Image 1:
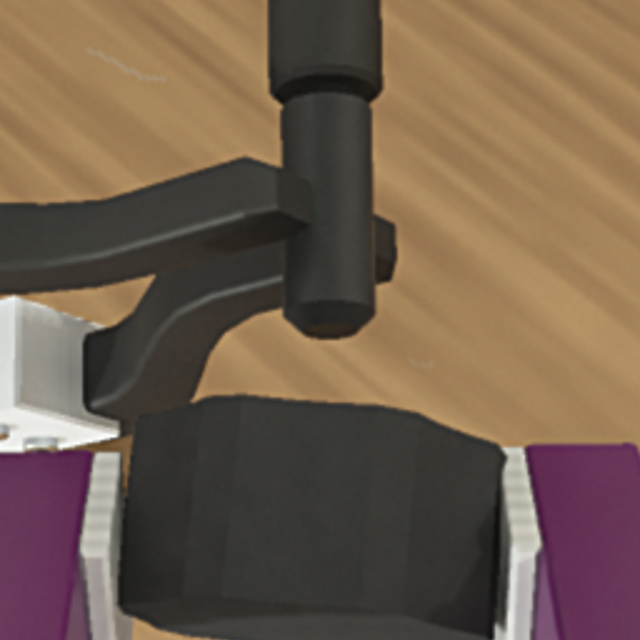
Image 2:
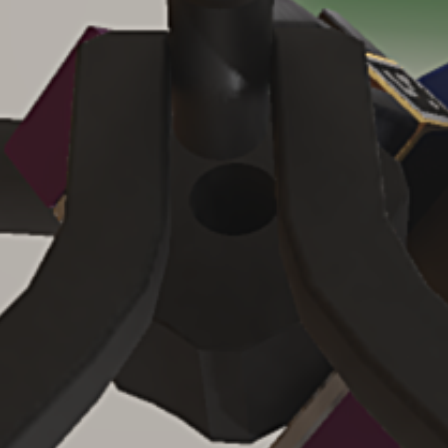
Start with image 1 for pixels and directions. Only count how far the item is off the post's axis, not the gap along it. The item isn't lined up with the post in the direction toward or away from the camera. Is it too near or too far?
Too near

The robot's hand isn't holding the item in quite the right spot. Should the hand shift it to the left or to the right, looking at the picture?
It should shift it to the right.

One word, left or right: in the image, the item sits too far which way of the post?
left

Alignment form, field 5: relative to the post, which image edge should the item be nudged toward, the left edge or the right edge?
Right edge

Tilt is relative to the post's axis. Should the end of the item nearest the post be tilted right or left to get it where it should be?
left
